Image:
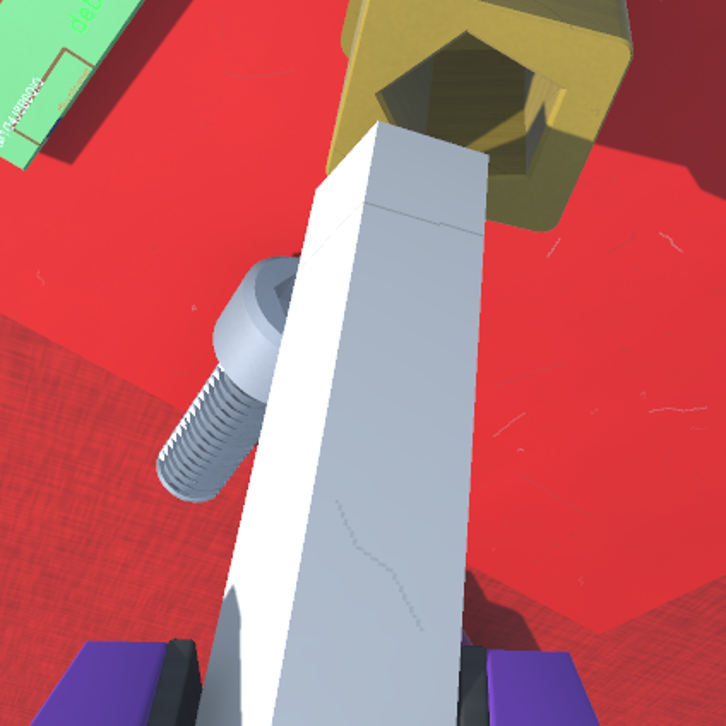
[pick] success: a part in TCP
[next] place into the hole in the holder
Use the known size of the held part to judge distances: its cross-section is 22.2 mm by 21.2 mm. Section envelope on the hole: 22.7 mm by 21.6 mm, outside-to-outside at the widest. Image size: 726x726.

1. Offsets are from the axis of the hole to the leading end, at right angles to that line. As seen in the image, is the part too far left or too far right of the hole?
Too far left
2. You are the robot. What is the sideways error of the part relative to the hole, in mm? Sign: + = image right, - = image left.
-7 mm
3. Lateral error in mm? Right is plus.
-7 mm
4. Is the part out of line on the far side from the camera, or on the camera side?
On the far side from the camera, 5 mm.
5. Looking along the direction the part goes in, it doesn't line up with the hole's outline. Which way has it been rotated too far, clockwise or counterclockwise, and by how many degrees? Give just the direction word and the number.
counterclockwise 14
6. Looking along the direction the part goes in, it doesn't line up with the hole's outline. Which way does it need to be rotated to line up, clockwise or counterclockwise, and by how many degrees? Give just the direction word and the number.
clockwise 14
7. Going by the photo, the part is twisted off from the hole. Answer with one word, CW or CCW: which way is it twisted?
CCW
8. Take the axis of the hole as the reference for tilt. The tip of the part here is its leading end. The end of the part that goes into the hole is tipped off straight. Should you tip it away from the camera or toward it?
away
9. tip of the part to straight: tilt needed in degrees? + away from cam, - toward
+3°
